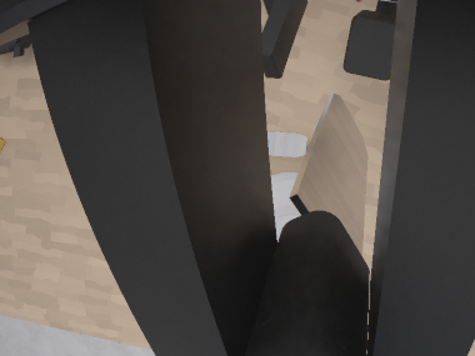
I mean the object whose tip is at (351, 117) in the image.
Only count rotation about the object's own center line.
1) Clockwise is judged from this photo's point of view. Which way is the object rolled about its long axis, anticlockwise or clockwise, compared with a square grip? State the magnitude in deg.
anticlockwise, 29 deg

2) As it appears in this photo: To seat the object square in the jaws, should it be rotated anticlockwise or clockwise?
clockwise

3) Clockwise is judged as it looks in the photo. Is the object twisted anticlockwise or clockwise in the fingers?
anticlockwise
